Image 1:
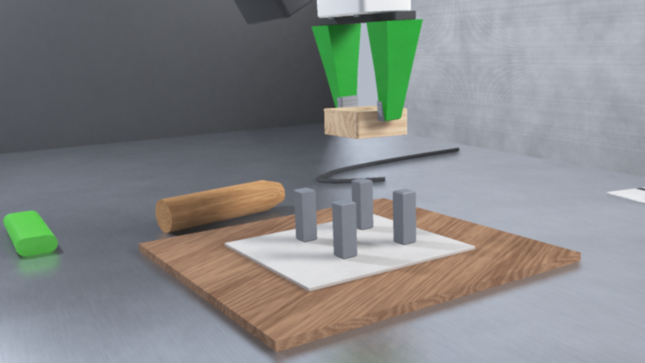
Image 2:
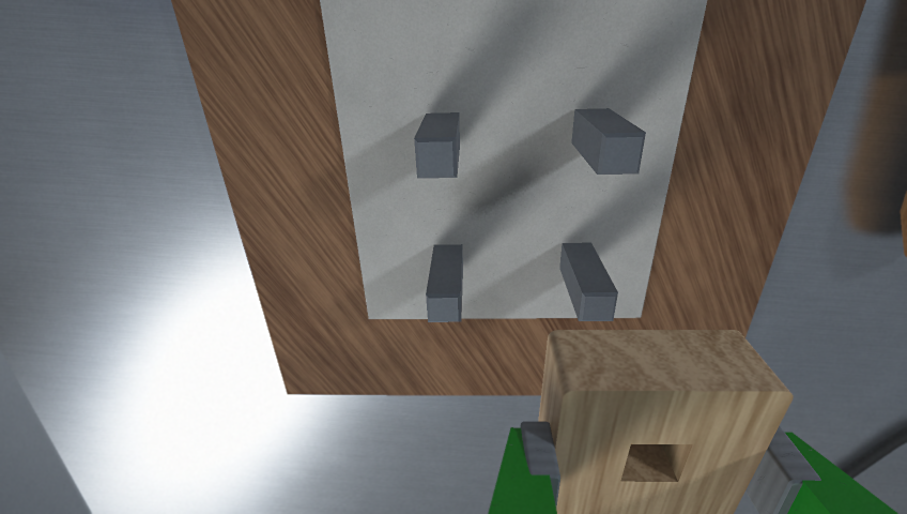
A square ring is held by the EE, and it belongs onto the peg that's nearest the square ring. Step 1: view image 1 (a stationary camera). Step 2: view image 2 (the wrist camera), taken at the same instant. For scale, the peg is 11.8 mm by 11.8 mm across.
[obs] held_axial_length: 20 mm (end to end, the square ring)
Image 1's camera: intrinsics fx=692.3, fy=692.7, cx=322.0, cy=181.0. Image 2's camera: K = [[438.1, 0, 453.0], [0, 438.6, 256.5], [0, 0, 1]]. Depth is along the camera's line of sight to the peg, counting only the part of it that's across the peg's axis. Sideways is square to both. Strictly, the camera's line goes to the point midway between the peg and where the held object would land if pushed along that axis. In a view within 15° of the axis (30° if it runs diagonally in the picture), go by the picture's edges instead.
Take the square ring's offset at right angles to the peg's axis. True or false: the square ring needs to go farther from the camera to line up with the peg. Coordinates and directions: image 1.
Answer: False
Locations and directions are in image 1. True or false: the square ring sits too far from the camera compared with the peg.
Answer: True
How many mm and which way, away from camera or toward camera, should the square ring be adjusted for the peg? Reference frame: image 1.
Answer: 1.5 mm toward the camera.
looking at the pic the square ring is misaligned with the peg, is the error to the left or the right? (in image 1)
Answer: to the right
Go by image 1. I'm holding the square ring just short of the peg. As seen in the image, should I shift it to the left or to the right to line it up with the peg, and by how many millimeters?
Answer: To the left, 3.5 mm
